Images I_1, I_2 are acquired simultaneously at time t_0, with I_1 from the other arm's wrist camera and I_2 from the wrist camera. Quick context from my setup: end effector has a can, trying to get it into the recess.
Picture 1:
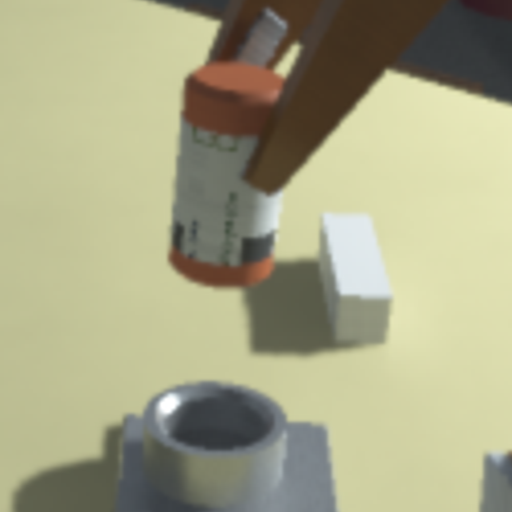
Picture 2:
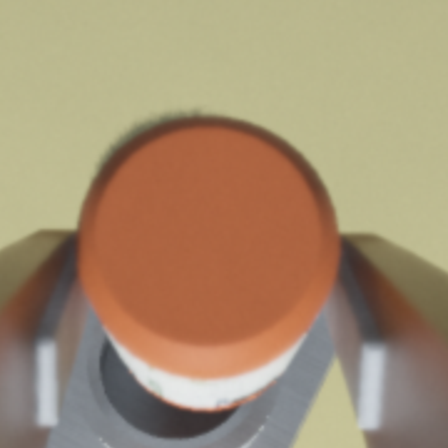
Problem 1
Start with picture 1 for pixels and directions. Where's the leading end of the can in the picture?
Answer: [219, 269]
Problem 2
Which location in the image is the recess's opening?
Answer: [215, 417]
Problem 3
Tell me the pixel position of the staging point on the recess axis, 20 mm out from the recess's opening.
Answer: [219, 348]
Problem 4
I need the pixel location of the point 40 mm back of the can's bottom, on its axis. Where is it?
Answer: [237, 105]
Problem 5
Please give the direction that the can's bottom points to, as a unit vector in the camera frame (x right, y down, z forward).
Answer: [-0.09, 0.82, 0.56]
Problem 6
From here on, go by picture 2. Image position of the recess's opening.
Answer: [176, 360]
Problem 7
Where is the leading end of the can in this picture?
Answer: [206, 318]
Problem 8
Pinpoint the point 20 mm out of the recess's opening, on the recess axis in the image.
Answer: [173, 337]
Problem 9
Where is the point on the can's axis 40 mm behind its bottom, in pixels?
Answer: [207, 250]
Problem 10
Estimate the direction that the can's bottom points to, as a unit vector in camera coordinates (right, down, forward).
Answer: [-0.01, 0.21, 0.98]
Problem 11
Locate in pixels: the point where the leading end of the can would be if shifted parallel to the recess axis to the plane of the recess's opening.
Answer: [204, 367]
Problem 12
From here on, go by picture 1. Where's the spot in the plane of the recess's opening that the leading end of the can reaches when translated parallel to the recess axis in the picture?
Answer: [210, 407]
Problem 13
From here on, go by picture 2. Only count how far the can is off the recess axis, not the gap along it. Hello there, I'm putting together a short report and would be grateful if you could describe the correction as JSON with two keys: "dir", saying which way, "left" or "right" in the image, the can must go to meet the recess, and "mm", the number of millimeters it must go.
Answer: {"dir": "left", "mm": 5}
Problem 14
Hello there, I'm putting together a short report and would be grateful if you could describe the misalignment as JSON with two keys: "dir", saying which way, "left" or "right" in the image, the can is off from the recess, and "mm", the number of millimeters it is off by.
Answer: {"dir": "right", "mm": 5}
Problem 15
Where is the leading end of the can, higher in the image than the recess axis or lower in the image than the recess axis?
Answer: lower
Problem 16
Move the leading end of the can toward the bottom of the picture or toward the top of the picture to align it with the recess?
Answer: up
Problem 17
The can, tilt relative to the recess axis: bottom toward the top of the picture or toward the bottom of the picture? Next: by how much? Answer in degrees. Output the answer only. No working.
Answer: up, 2.8 degrees
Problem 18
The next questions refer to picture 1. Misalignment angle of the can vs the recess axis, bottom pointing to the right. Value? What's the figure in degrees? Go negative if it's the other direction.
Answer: -2.7
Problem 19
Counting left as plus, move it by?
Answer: -1 mm
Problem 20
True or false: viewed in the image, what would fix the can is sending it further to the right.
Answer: True
